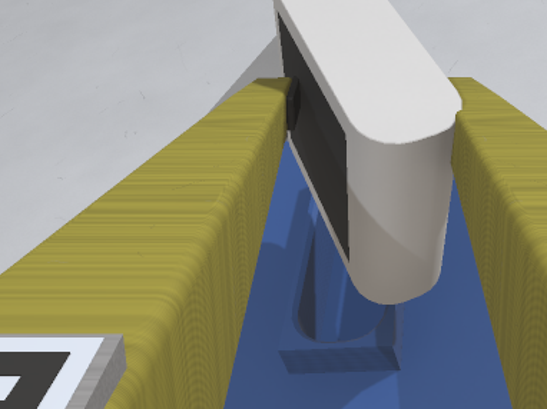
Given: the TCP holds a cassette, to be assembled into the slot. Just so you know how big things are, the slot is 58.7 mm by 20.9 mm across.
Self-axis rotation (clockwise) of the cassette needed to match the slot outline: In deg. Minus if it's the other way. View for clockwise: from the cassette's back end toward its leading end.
28
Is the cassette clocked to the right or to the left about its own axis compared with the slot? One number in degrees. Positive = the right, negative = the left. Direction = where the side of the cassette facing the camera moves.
28
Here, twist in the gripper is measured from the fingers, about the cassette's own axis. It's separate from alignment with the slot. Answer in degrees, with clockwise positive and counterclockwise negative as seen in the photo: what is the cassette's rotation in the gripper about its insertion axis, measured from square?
-23°
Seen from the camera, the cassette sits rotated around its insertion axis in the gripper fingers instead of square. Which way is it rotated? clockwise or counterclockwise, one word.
counterclockwise
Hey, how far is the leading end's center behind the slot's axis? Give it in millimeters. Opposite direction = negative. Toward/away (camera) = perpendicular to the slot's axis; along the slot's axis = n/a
-5
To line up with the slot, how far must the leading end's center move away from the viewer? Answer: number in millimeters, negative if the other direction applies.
5
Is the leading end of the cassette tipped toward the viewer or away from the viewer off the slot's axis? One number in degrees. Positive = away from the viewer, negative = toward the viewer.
11
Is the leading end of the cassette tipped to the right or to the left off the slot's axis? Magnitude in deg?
10° left
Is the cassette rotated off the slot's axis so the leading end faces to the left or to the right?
left
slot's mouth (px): (350, 235)
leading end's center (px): (357, 196)
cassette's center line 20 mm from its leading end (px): (357, 137)
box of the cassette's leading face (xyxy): [288, 112, 440, 304]
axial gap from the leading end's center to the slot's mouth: 17 mm
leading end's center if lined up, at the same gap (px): (333, 188)
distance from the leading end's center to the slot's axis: 7 mm
